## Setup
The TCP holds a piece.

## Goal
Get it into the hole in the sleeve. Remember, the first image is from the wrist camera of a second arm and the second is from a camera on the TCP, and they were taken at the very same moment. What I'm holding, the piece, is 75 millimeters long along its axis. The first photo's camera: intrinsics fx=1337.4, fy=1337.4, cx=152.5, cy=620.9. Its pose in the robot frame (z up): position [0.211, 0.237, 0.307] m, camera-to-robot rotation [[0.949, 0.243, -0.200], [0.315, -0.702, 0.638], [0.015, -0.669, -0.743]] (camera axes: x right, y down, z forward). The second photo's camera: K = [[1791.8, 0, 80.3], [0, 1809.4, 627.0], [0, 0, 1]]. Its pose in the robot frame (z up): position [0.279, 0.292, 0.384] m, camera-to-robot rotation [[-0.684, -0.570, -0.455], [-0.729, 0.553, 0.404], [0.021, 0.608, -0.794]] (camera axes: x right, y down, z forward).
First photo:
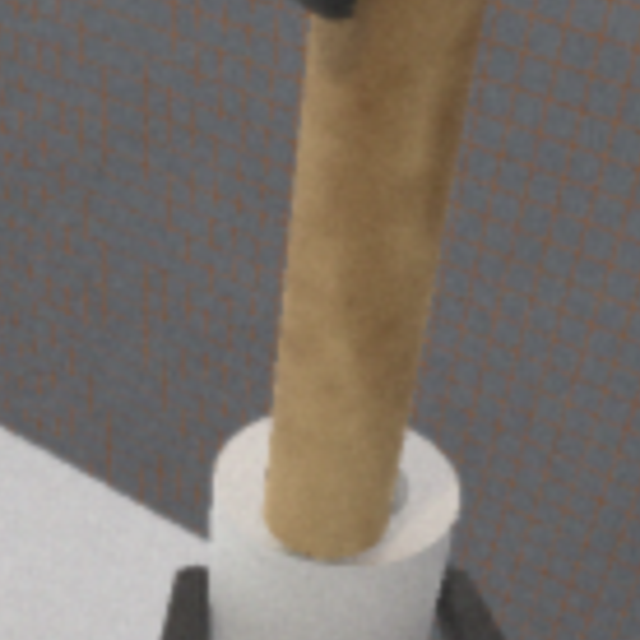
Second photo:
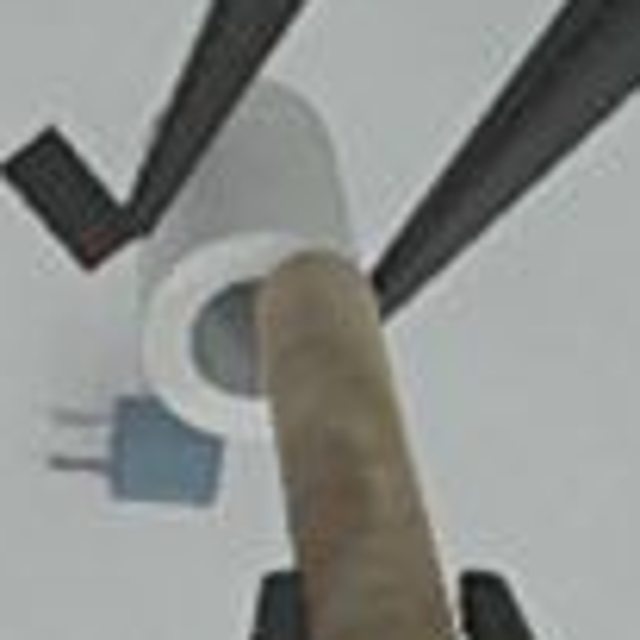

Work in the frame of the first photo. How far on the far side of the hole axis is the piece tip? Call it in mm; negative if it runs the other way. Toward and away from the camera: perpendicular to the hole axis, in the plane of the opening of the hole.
-7.4
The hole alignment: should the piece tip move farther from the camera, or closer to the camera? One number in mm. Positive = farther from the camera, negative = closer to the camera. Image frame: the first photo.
7.4
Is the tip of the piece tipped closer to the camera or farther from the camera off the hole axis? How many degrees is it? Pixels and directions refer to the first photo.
0°
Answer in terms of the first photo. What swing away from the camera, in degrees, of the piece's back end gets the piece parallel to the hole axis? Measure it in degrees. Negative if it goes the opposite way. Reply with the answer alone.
0
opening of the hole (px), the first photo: (336, 482)
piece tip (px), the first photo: (323, 527)
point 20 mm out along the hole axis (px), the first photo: (362, 309)
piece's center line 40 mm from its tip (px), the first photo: (381, 125)
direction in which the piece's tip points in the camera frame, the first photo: [-0.02, 0.70, 0.71]
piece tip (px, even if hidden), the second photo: (311, 295)
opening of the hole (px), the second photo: (258, 340)
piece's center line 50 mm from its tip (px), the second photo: (373, 603)
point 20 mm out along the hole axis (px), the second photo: (274, 448)
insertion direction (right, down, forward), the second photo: [0.00, -0.64, 0.77]
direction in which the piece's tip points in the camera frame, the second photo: [0.00, -0.64, 0.77]
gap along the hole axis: 0.3 mm
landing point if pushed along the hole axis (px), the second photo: (311, 294)
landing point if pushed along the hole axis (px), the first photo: (323, 530)
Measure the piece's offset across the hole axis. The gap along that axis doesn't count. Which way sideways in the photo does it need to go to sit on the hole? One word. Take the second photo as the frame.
left
